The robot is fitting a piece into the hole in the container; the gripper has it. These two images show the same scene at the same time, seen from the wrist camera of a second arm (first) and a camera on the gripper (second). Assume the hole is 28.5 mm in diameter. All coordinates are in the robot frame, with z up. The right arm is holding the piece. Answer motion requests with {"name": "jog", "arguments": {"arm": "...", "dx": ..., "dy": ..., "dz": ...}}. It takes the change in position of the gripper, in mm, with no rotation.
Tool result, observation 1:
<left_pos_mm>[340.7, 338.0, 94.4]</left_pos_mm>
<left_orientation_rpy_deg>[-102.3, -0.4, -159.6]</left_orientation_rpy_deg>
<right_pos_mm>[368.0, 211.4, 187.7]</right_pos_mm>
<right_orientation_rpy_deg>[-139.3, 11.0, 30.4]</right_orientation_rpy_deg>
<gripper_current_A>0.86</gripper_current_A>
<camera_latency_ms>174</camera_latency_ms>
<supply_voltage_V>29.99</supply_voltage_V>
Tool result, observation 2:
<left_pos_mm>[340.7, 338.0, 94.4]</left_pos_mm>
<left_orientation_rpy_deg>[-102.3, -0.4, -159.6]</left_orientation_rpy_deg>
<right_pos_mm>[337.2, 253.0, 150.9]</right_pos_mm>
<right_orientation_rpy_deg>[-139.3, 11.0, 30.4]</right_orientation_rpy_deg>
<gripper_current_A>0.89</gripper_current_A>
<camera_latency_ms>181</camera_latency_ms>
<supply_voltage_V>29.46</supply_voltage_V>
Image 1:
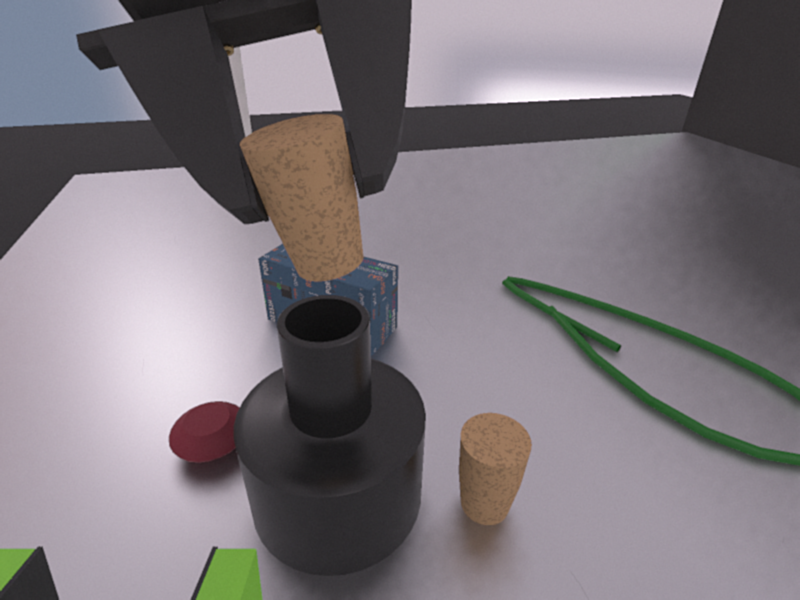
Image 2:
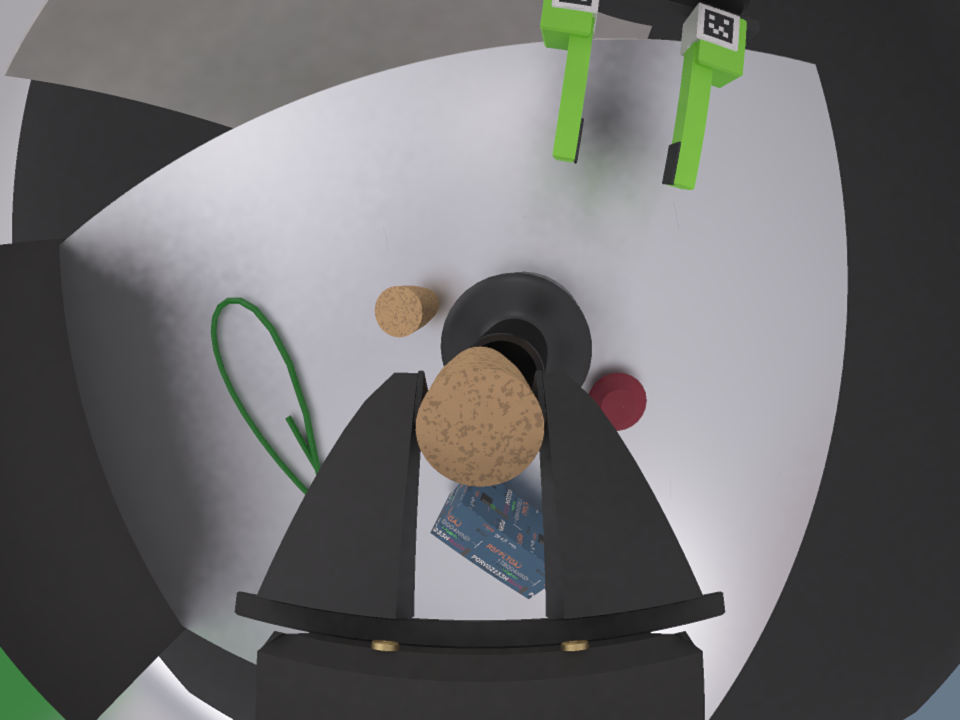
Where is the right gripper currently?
[337.2, 253.0, 150.9]
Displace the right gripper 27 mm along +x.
{"name": "jog", "arguments": {"arm": "right", "dx": 27.0, "dy": 0.0, "dz": 0.0}}
